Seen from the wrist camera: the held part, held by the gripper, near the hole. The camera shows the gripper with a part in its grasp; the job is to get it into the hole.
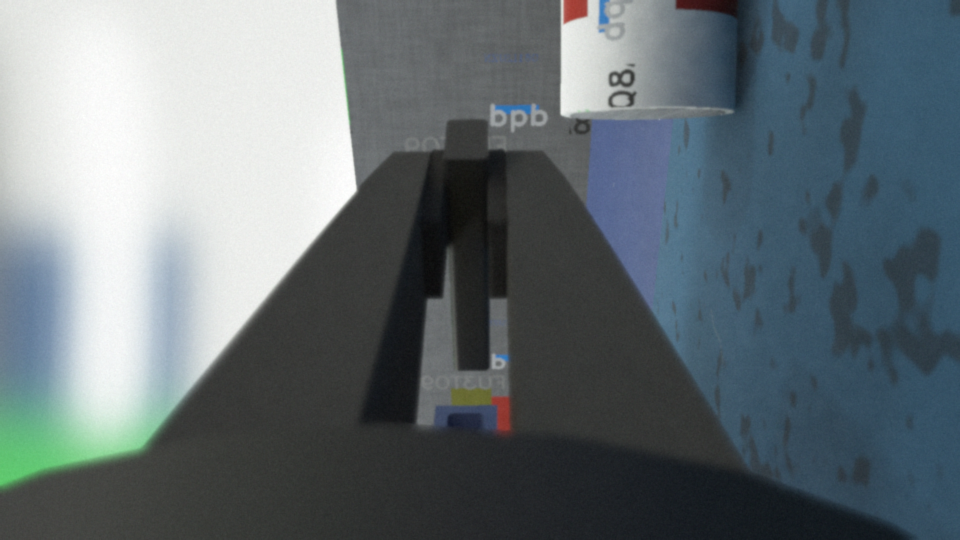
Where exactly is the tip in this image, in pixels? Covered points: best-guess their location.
(472, 346)
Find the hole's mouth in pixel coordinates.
(465, 435)
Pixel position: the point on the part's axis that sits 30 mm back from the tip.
(468, 194)
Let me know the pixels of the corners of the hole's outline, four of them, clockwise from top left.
(447, 413), (484, 413), (483, 459), (444, 459)
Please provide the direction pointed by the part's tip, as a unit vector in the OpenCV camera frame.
[0.02, 0.80, 0.59]
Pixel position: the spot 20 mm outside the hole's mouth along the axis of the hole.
(462, 330)
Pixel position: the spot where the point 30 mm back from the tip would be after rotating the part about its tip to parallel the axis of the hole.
(469, 178)
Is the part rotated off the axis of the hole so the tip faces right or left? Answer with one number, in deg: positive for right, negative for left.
0
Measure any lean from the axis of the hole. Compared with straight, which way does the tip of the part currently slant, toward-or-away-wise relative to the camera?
Away from the camera
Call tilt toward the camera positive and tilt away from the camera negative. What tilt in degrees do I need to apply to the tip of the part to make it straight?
+10°
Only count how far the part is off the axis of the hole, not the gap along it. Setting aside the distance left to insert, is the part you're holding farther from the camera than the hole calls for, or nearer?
Farther
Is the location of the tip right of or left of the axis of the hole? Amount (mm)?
Right, 1.5 mm
